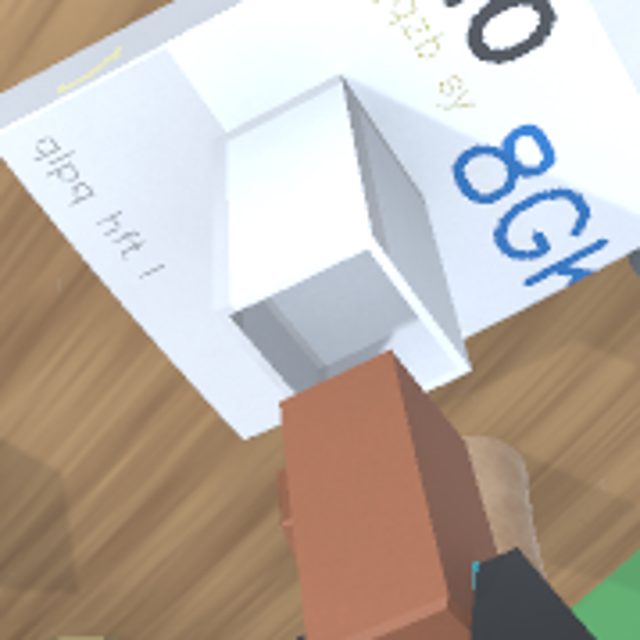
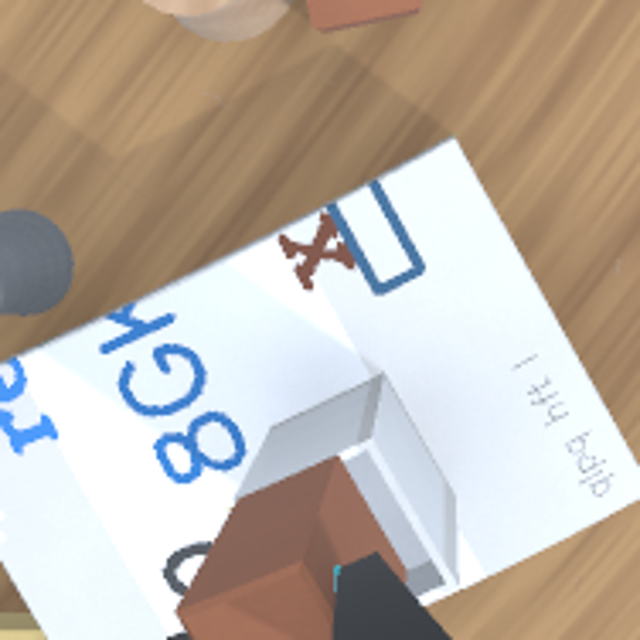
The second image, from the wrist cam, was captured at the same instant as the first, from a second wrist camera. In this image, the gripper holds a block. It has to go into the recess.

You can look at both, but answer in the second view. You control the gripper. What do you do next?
Shift the block 3.2 mm right and 4.4 mm to the far side. Then guide it straight in.

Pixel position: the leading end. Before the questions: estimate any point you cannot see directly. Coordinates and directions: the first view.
[373, 419]

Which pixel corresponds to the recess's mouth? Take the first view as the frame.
[346, 344]

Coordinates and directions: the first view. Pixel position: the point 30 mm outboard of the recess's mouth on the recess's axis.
[376, 531]

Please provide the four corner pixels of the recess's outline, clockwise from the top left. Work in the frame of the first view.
[228, 315], [367, 248], [458, 368], [326, 429]

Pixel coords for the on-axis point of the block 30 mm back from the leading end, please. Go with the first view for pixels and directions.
[414, 619]

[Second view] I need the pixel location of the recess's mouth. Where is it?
[345, 546]

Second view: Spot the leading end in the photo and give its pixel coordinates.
[322, 534]

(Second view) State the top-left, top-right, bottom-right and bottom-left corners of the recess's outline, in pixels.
[244, 505], [367, 449], [446, 583], [323, 637]

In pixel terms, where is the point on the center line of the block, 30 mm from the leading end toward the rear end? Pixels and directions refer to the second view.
[290, 633]

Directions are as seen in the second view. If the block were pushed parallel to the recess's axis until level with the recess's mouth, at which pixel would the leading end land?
[328, 512]

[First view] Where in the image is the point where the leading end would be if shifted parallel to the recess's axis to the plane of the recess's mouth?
[365, 373]

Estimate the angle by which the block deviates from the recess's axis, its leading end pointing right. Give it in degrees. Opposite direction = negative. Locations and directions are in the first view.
-1

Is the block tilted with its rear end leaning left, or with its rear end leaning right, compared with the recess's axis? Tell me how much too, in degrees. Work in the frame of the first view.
Right, 1 deg
